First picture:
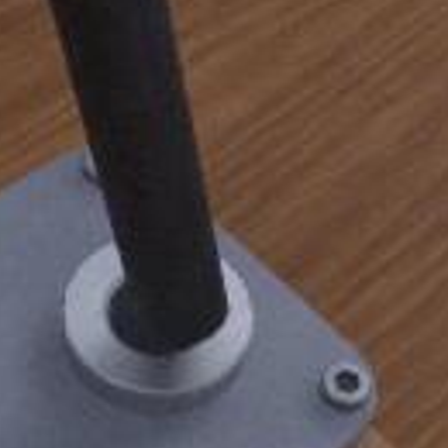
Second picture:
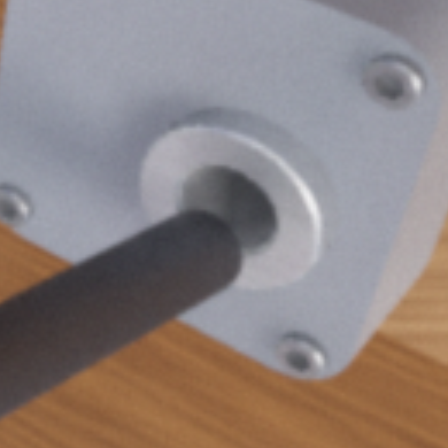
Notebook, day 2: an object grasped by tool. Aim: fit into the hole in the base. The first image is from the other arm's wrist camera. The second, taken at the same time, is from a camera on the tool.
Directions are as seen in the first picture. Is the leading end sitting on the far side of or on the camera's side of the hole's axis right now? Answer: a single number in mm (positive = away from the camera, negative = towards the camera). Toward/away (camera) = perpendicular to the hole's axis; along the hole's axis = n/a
-3
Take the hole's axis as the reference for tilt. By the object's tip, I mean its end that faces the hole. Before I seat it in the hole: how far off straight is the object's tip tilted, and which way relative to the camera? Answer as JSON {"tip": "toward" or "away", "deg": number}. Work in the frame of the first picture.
{"tip": "toward", "deg": 6}
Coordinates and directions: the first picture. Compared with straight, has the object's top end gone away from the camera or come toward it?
Away
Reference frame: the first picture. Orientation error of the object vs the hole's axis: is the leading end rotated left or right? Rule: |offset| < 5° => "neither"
right
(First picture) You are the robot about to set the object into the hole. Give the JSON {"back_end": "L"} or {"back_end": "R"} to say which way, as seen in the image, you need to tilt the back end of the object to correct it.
{"back_end": "R"}
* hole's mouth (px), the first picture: (158,310)
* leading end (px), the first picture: (182,312)
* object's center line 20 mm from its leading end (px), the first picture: (153,188)
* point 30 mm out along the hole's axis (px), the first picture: (180,145)
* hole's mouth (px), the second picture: (225,210)
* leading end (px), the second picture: (200,251)
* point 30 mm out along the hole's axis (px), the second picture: (97,345)
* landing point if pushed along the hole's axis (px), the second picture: (217,233)
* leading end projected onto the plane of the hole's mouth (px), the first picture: (179,332)
